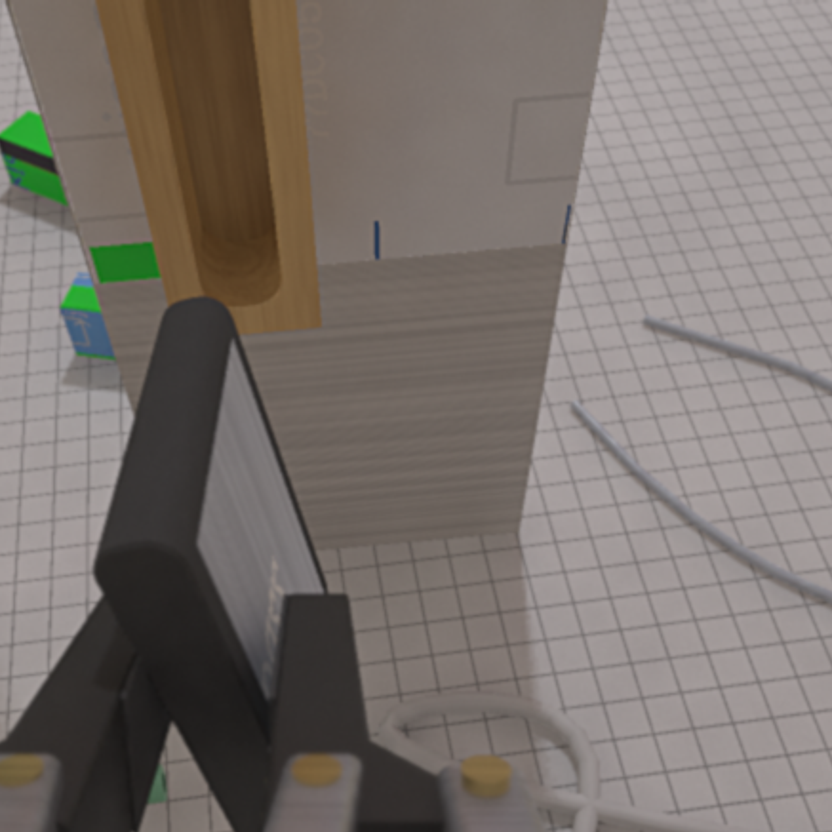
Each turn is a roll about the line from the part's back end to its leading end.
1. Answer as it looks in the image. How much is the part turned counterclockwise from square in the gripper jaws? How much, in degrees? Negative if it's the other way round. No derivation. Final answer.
14
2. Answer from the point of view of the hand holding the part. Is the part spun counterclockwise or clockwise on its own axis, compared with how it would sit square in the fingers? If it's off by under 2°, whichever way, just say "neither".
counterclockwise
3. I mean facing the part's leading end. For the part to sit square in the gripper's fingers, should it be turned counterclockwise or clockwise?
counterclockwise
